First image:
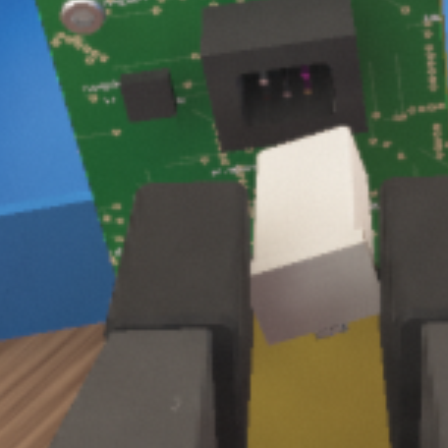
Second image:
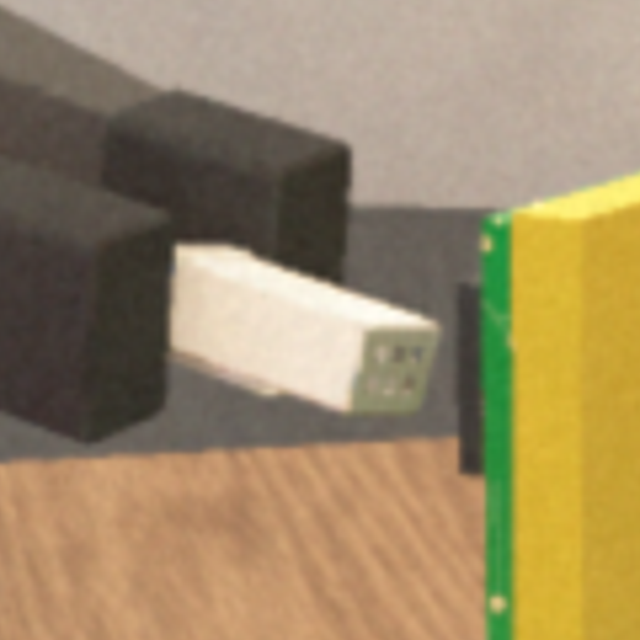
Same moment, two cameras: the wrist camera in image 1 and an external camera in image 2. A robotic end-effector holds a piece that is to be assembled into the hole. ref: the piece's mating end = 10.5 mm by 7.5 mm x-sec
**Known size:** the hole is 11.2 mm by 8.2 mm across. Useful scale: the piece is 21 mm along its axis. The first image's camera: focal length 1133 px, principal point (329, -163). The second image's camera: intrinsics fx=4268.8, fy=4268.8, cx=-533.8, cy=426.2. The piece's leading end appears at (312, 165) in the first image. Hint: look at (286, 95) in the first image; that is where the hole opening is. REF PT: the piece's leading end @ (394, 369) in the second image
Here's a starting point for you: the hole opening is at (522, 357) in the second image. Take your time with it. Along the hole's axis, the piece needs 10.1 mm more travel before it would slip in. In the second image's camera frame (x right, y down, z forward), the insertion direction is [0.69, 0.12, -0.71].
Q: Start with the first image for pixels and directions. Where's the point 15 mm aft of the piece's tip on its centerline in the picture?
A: (314, 253)

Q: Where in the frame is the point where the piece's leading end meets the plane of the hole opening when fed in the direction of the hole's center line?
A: (307, 103)

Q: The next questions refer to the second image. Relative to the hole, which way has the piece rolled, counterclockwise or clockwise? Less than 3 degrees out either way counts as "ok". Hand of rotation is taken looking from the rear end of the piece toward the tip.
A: Counterclockwise

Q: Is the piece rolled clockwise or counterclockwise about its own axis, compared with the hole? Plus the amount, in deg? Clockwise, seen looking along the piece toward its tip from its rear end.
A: 11 degrees counterclockwise

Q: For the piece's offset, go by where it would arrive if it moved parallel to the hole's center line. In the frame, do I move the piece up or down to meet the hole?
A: up

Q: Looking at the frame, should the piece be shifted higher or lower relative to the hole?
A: Higher

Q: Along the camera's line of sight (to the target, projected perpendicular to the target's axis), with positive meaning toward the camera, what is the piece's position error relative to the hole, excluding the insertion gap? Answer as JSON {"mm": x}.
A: {"mm": 2}

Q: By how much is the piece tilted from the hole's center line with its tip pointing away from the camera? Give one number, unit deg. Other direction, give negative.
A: 1

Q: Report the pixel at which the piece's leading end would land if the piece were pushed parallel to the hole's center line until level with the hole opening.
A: (506, 383)

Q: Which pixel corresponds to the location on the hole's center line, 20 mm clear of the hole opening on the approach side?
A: (306, 331)

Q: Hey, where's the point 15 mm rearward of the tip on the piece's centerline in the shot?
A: (243, 315)

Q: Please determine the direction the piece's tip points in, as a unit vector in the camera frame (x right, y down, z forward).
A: [0.67, 0.30, -0.68]

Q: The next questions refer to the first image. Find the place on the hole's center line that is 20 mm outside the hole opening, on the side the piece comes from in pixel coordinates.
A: (295, 226)

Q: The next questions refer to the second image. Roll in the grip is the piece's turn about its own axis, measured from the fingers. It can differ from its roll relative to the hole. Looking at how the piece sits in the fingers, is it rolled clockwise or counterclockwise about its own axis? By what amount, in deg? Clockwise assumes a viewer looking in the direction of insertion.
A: 18 degrees counterclockwise

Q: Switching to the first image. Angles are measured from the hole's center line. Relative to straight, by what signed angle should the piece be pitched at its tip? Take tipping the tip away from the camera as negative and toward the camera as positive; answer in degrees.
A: +11°

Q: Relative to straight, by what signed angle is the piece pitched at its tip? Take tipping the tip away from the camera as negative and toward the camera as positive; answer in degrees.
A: -11°
